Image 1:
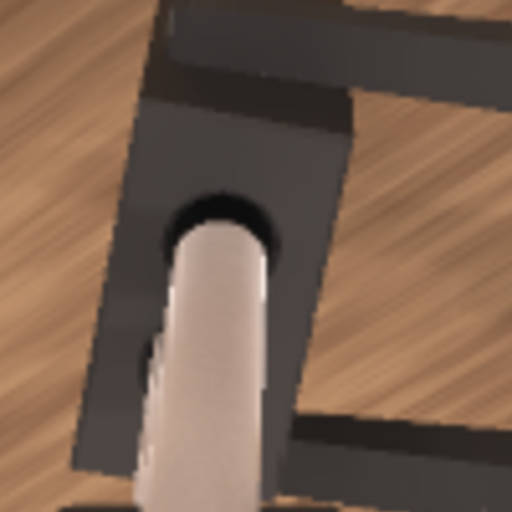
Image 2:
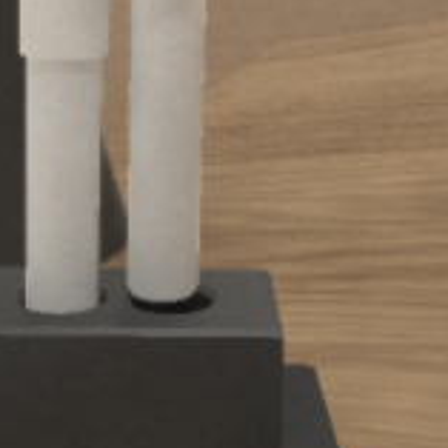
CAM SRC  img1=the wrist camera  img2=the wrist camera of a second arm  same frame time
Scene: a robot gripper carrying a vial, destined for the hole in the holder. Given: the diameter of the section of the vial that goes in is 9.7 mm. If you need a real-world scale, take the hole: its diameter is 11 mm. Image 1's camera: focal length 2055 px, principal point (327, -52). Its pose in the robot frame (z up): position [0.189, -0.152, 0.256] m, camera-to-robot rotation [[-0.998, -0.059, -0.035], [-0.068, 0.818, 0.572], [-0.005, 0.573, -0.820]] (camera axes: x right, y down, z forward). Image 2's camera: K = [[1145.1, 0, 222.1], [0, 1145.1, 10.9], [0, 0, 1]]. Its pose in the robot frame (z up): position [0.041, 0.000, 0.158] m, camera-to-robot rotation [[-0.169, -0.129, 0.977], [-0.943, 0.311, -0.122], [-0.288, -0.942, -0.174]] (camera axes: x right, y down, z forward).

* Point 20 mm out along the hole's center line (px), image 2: (174, 154)
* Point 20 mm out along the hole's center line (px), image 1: (214, 332)
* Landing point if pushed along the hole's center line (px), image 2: (162, 296)
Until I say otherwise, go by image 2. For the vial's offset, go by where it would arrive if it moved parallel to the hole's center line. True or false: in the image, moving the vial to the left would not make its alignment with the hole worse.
False
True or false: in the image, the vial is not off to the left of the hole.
False
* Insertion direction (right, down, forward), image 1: [-0.02, -0.28, 0.96]
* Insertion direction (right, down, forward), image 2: [-0.03, 0.99, 0.13]
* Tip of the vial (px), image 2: (162, 289)
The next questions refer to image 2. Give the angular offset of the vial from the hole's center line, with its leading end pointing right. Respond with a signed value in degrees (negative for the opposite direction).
0
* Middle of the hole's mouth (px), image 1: (221, 245)
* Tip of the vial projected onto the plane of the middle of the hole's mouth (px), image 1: (220, 256)
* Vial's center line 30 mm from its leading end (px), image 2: (167, 73)
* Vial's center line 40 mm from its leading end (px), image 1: (204, 456)
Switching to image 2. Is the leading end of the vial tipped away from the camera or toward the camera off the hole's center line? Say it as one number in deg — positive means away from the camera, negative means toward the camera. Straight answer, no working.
0
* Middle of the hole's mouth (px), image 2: (171, 296)
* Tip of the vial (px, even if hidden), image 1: (220, 260)
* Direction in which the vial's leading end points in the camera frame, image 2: [-0.03, 0.99, 0.13]
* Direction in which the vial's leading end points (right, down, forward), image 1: [-0.02, -0.28, 0.96]
